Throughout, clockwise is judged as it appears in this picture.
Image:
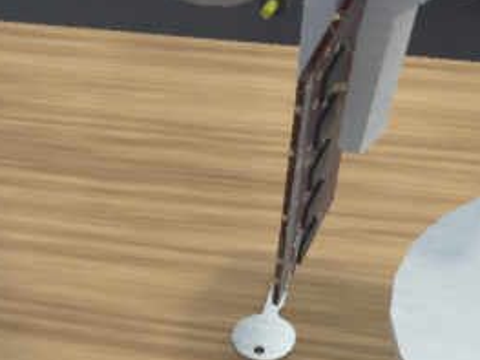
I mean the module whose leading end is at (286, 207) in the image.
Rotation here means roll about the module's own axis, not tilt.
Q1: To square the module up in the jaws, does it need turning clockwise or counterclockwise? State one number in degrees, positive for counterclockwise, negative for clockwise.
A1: 8
